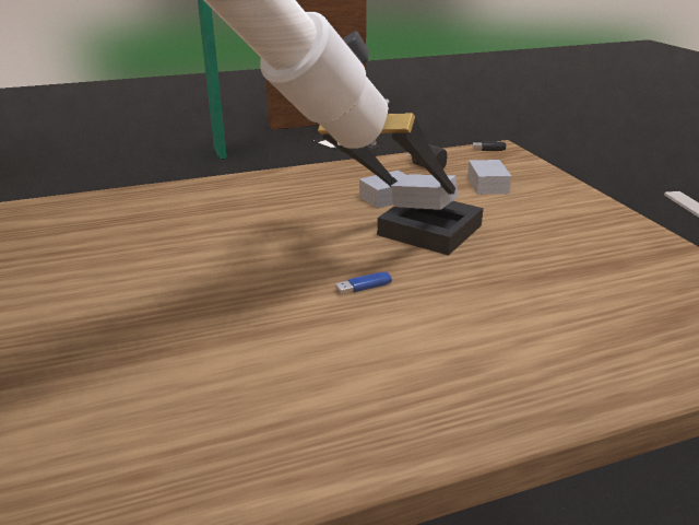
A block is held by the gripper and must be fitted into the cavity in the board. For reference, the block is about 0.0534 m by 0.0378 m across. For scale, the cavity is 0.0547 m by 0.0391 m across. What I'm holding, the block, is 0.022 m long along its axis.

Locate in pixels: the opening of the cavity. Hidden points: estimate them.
(431, 214)
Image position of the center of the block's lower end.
(425, 201)
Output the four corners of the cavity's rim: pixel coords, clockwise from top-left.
(398, 215), (417, 202), (465, 213), (448, 228)
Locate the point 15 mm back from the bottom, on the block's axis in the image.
(424, 187)
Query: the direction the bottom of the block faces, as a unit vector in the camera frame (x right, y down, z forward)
[0.15, 0.91, 0.38]
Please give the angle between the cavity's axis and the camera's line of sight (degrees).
66
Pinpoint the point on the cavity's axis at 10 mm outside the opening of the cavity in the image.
(432, 205)
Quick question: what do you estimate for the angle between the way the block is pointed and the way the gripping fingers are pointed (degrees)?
45
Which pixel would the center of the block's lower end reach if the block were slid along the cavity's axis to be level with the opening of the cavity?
(425, 211)
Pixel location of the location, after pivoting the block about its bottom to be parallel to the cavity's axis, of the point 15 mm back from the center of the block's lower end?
(426, 188)
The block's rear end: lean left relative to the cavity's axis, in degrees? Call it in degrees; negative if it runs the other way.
+9
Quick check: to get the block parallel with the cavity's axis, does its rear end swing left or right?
right
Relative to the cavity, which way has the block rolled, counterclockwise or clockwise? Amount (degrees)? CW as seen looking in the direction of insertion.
1° clockwise
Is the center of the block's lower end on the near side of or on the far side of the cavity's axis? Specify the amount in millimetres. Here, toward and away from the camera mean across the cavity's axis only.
Can't tell exactly from this view: probably between 2.0 mm to the far side and 14.0 mm to the far side. A closer look or another angle would help.
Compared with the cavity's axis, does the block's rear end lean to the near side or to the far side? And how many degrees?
5° to the far side
